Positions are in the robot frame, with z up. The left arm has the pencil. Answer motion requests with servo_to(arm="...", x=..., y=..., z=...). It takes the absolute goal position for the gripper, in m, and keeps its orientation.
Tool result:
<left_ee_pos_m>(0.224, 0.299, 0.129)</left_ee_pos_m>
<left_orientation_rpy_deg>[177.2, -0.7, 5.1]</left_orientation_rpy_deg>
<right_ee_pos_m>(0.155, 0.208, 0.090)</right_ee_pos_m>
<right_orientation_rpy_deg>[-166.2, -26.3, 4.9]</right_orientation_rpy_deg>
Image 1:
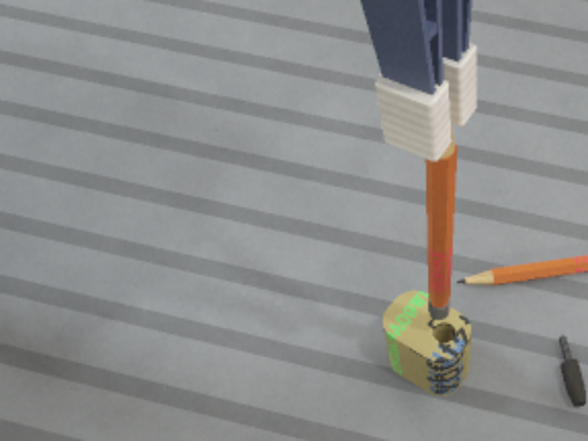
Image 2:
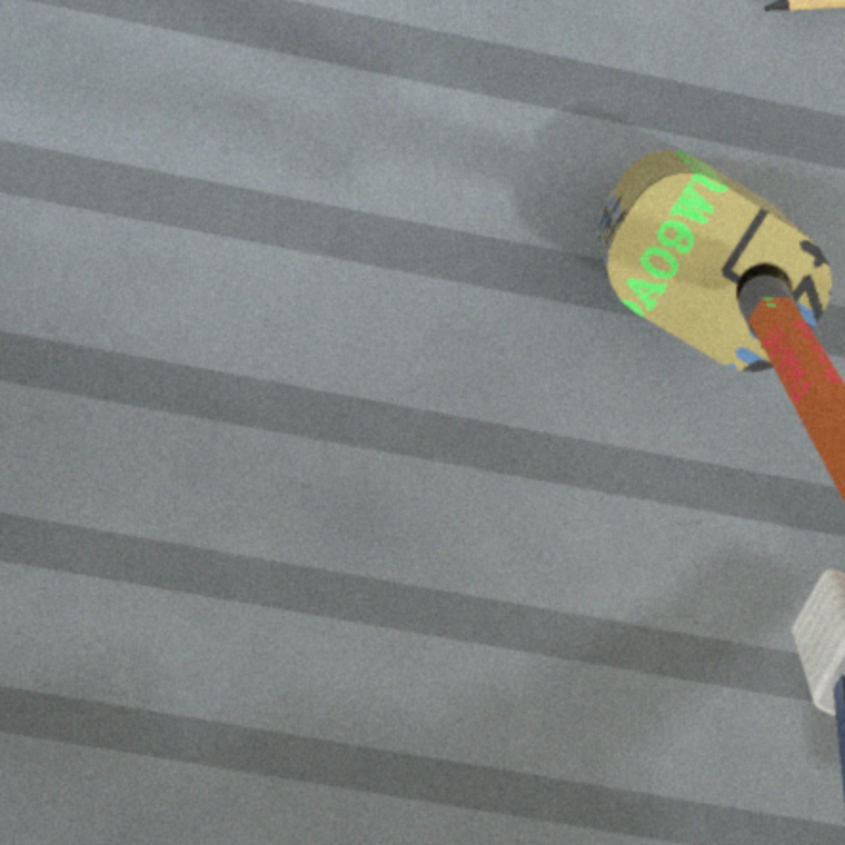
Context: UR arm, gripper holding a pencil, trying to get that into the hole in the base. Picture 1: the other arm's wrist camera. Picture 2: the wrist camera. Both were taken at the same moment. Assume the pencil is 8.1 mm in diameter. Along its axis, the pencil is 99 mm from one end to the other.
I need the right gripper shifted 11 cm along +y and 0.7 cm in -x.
servo_to(arm="right", x=0.148, y=0.318, z=0.090)
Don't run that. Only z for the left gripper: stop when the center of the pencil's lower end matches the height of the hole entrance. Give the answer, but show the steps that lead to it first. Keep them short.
Now at (0.224, 0.299, 0.129)
Move by (0.000, 0.000, -0.012)
x: 0.224 + 0.000 = 0.224
y: 0.299 + 0.000 = 0.299
z: 0.129 - 0.012 = 0.117
Final answer: servo_to(arm="left", x=0.224, y=0.299, z=0.117)
